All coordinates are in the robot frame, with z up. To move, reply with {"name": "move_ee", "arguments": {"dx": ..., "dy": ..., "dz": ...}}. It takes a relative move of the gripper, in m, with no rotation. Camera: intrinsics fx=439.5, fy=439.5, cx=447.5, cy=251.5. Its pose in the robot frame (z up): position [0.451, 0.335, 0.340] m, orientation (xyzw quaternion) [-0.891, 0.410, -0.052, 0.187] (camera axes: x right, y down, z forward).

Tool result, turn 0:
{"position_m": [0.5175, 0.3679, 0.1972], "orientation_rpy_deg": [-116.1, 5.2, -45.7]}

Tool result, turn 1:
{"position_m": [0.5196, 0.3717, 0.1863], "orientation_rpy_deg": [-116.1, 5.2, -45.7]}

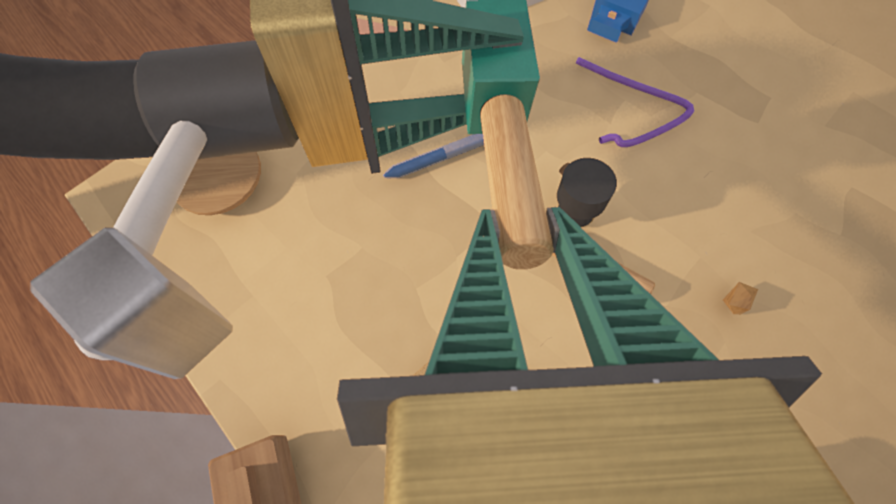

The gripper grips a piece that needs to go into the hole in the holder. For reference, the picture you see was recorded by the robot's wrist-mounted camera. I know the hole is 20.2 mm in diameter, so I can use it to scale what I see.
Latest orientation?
[-116.1, 5.2, -45.7]
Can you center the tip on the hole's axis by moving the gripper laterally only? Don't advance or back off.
{"name": "move_ee", "arguments": {"dx": 0.0000, "dy": -0.0002, "dz": -0.0042}}
